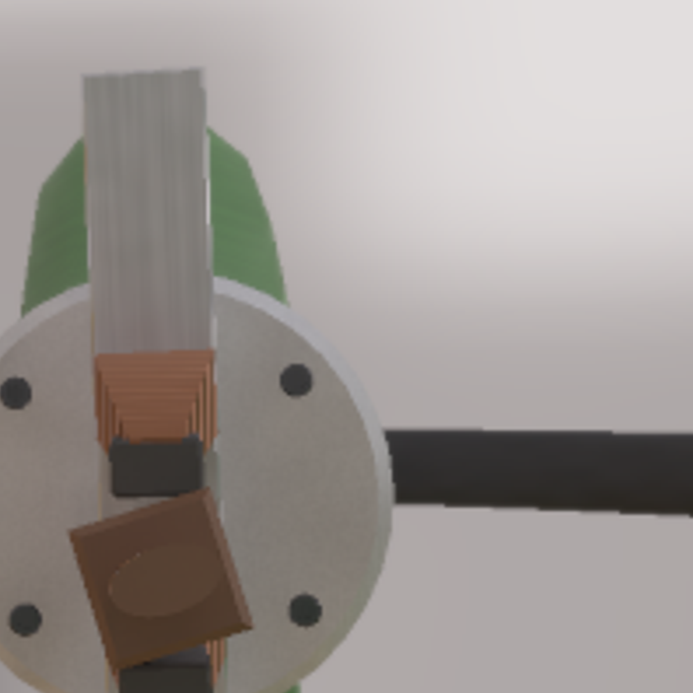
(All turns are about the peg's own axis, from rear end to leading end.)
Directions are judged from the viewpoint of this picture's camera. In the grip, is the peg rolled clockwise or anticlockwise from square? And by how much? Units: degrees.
15 degrees anticlockwise

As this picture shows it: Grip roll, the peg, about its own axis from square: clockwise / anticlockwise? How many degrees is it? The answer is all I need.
15 degrees anticlockwise

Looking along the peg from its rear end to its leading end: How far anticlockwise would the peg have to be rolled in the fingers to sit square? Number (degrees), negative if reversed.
15

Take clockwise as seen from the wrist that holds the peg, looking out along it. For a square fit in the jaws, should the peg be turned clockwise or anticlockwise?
Anticlockwise
